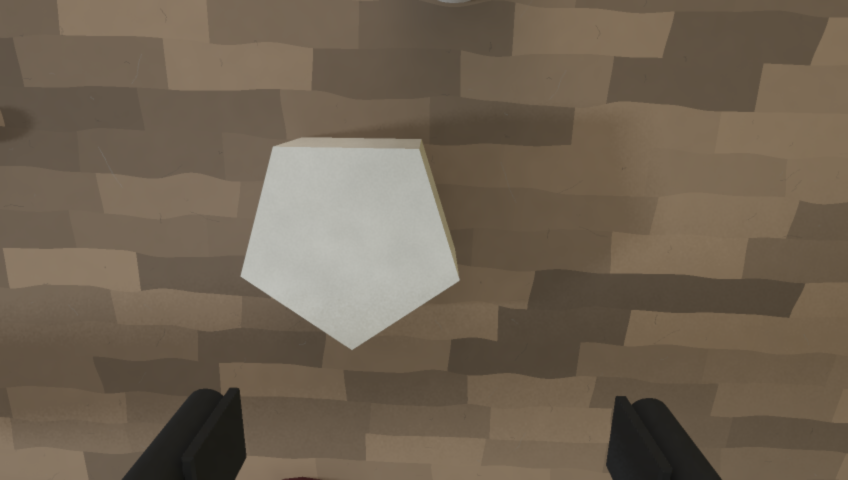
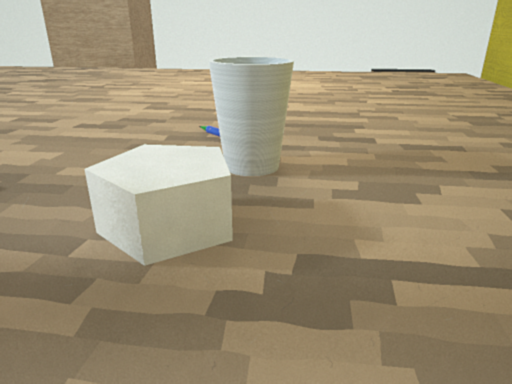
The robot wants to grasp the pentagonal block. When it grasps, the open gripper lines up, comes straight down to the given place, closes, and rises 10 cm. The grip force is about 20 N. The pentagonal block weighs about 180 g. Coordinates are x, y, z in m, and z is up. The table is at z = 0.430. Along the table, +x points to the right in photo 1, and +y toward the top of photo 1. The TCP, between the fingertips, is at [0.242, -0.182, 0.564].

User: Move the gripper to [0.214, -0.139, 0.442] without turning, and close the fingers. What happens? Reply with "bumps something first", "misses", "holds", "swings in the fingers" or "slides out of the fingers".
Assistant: holds

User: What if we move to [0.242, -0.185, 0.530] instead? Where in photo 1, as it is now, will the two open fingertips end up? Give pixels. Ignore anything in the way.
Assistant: [289, 355] and [566, 361]

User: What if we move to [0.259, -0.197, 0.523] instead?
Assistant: [357, 380] and [616, 385]

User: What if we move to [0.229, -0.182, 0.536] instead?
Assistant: [234, 355] and [524, 361]

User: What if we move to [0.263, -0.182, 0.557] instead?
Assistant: [349, 403] and [694, 411]
